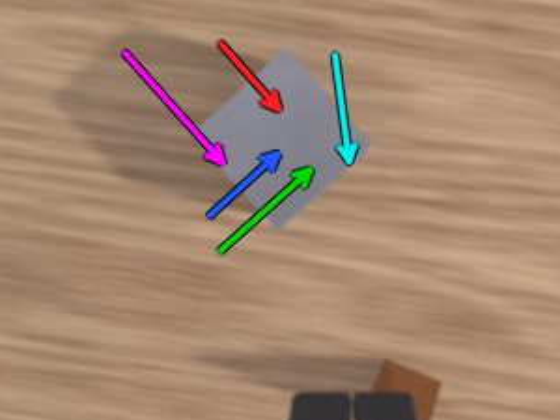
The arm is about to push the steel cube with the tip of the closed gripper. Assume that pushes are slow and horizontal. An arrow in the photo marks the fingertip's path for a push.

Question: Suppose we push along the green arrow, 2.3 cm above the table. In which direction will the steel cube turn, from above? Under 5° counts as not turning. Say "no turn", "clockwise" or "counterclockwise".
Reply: counterclockwise
